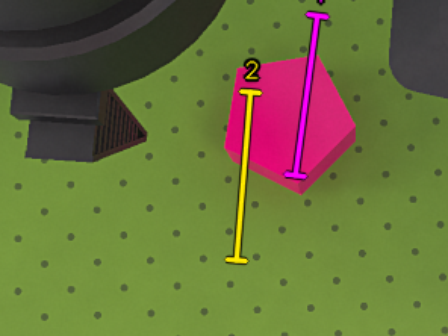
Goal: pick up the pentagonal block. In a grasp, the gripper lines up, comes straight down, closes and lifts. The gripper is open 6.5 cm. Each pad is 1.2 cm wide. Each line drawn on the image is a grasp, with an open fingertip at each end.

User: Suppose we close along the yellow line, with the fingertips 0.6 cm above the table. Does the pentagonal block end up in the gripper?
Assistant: No.
